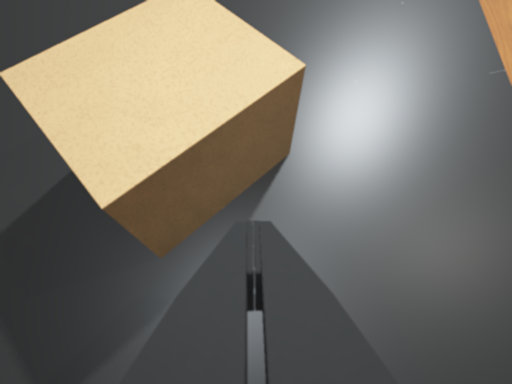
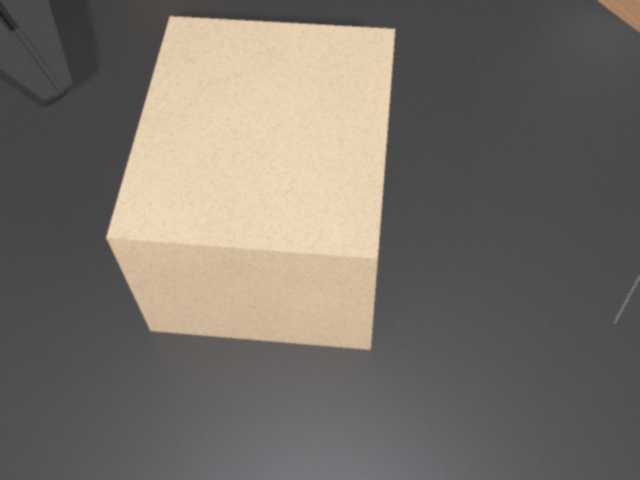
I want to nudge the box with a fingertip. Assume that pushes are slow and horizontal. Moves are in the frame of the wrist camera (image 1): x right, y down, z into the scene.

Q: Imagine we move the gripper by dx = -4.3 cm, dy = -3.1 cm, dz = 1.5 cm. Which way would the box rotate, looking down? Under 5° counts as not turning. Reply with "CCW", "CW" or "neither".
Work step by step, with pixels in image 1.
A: The push goes from [253, 237] to [152, 158].
In image 1, it goes mostly left.
The center of mass is at [173, 121]. Projected to the push's height, it's at [162, 91].
The push's line passes below the center of mass.
Pushing left, below the center of mass, turns it clockwise.
Answer: CW
